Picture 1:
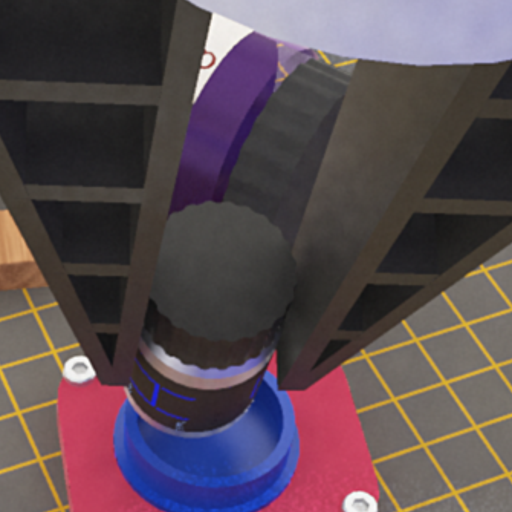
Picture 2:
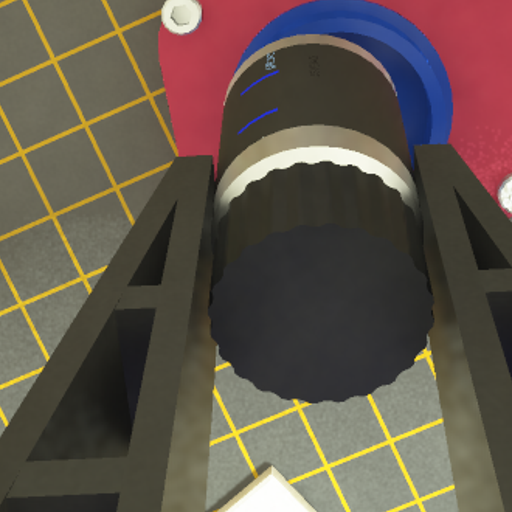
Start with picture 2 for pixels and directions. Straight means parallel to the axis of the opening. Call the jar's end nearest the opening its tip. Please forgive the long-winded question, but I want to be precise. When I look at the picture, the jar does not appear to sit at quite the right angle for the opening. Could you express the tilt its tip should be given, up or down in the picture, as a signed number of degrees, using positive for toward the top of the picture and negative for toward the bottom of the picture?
-16°

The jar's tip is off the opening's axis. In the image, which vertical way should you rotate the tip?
Down

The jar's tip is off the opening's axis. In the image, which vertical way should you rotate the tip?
Down

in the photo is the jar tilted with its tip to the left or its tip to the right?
left

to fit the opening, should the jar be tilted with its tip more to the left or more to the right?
right

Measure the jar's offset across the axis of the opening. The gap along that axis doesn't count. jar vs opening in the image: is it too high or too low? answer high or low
high

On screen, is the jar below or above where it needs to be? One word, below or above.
above

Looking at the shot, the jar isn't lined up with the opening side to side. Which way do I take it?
Right

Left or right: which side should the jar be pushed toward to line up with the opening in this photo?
right
